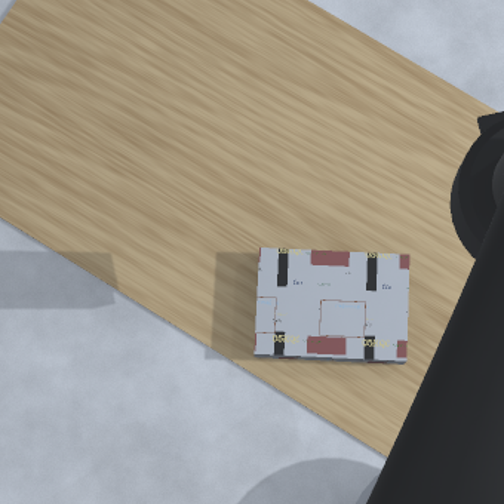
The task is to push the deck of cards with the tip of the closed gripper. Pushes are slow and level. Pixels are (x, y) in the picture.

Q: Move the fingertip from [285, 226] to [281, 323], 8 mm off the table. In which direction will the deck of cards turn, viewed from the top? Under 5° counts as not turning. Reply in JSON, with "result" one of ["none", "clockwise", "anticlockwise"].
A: {"result": "anticlockwise"}
